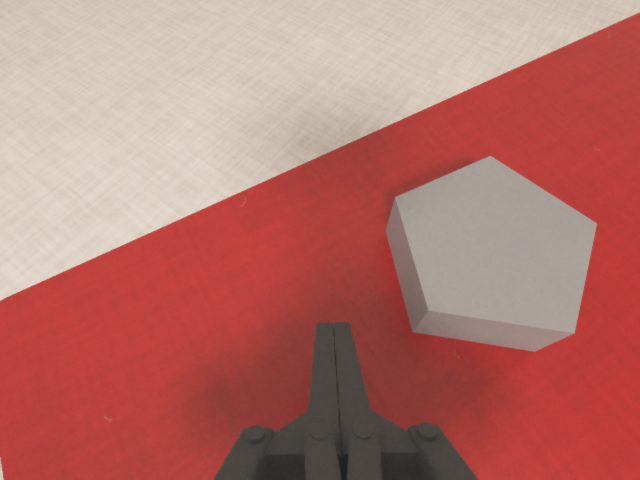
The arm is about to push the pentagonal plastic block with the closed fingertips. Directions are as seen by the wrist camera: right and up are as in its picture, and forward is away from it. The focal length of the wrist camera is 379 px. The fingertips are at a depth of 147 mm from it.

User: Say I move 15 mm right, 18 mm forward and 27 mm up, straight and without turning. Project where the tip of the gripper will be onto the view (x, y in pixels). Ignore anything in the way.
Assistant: (365, 273)

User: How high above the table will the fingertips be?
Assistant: 13 mm

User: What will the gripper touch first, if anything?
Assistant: Nothing

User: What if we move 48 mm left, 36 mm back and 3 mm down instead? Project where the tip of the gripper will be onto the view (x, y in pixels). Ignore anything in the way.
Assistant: (175, 390)

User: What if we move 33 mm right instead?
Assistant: (418, 347)
